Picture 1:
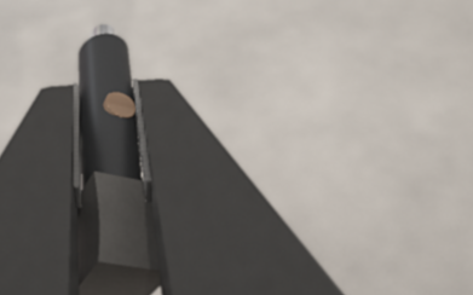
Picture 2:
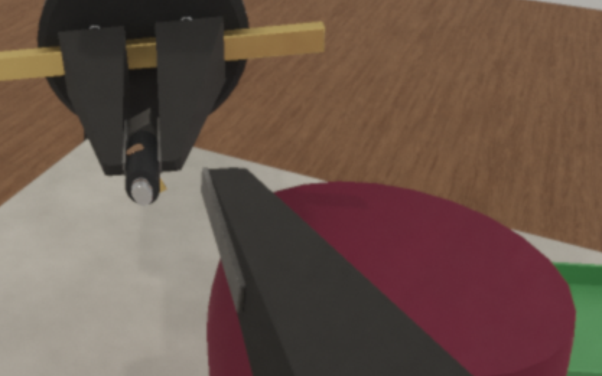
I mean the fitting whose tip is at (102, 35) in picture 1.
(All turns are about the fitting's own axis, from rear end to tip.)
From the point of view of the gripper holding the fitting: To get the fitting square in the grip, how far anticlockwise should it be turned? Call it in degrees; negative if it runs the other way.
25.2

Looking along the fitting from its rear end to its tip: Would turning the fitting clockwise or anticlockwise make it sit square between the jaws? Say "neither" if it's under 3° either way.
anticlockwise

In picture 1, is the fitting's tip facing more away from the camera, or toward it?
away
